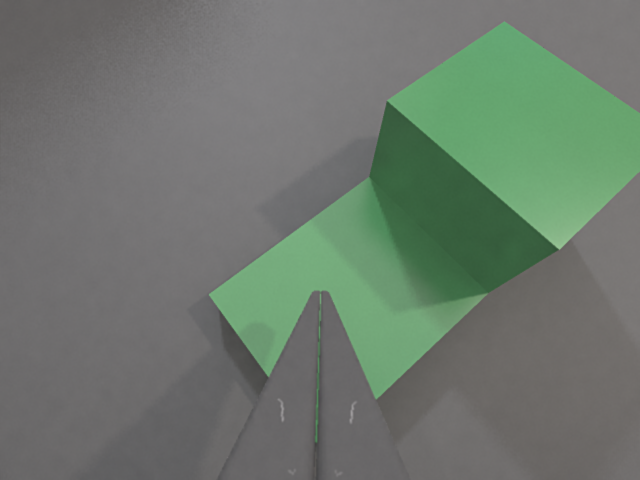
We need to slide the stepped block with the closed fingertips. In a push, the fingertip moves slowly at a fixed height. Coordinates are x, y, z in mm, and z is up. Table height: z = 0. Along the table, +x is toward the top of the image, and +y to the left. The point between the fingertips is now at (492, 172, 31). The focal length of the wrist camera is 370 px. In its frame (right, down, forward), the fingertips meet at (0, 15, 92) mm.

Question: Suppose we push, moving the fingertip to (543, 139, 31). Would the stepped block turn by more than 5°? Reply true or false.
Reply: true

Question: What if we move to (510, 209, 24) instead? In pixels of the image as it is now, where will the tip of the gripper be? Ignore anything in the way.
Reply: (191, 243)

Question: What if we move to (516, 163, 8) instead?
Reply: (349, 245)
